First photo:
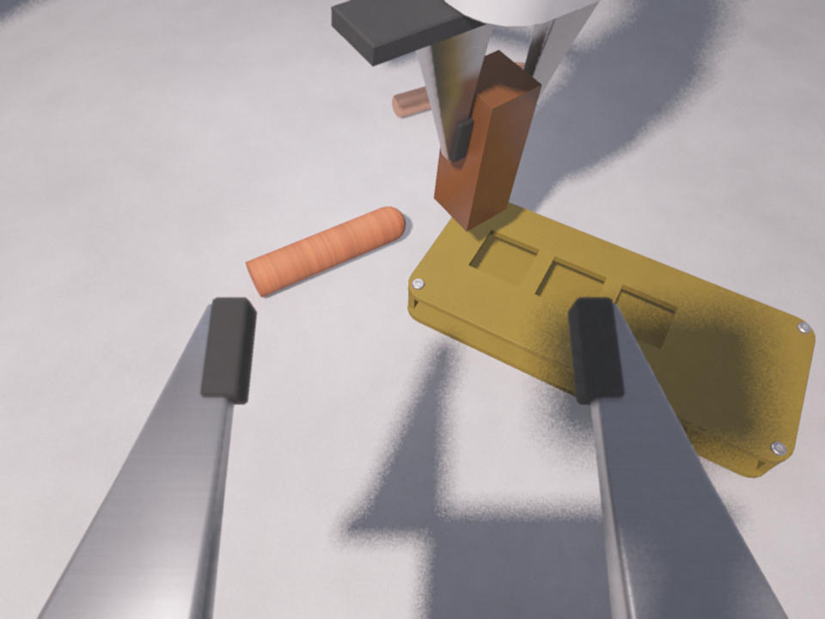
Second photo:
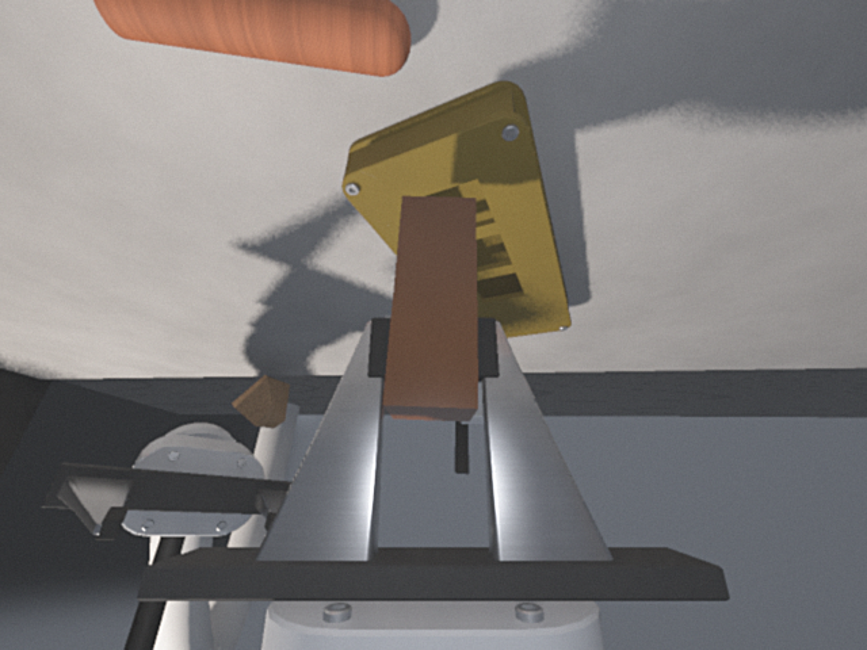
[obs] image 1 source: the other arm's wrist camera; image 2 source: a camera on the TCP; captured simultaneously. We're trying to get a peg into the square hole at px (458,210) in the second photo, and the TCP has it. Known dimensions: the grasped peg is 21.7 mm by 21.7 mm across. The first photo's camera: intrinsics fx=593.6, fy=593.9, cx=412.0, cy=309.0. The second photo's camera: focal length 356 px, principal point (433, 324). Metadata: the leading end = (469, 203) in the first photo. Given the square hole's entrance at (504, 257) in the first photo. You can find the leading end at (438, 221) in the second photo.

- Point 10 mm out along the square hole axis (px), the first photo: (507, 242)
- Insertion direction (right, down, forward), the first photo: [-0.02, 0.56, 0.83]
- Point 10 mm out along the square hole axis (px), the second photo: (457, 230)
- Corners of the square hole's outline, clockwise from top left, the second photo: (417, 198), (477, 179), (495, 222), (442, 236)
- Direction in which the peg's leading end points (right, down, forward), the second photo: [0.04, -0.92, 0.39]
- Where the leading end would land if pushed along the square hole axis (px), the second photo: (440, 172)
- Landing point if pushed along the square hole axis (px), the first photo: (465, 239)
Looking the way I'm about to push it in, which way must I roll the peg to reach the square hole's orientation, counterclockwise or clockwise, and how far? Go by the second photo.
Counterclockwise, 24.2°.
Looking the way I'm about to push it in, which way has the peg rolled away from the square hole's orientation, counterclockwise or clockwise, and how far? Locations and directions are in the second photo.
Clockwise, 24.2°.
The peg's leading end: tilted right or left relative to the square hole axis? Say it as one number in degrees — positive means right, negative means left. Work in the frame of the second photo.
0.0
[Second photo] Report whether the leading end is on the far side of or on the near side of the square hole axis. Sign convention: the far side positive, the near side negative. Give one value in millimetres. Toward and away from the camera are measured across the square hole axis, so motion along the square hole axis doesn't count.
-18.4
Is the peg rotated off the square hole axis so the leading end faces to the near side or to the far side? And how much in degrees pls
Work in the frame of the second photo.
Near side, 3.4°
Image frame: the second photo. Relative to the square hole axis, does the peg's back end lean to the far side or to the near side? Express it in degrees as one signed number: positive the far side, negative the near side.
3.4
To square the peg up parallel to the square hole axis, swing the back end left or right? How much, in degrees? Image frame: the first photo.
Left, 2.6°
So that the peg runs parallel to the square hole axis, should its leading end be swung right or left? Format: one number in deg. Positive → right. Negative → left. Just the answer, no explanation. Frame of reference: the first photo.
2.6
